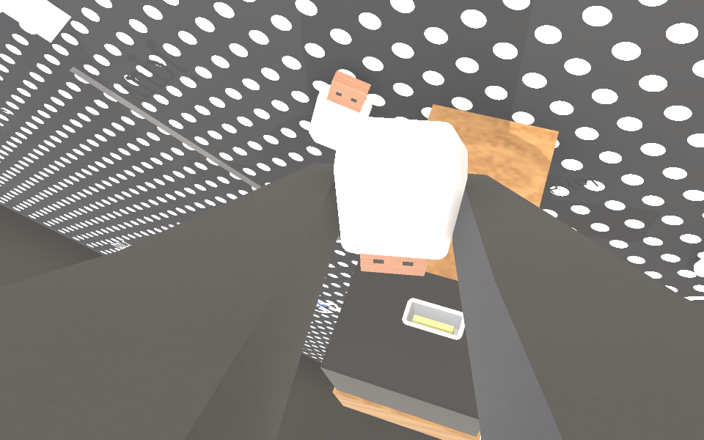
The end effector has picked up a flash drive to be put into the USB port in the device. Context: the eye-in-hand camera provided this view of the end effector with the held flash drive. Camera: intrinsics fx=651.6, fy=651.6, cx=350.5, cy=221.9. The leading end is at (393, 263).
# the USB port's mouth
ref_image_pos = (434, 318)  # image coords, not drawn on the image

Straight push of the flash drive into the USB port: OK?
Not yet. Swing the flash drive's tail end 5.0° left, pivoting on its leading end. Twist it 13.6° clockwise, as seen from its tail end. Shift the flash drive 8 mm right and 2 mm to the near side. Then guide it straight in.

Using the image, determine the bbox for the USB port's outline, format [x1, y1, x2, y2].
[406, 301, 463, 335]

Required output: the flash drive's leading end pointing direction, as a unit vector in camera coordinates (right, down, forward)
[0.03, 0.43, 0.90]

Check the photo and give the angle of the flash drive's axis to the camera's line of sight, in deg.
22.2

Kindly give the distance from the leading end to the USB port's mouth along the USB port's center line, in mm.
32

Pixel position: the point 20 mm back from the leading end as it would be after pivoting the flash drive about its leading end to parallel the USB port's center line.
(386, 218)

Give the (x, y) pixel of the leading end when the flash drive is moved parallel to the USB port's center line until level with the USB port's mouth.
(401, 312)
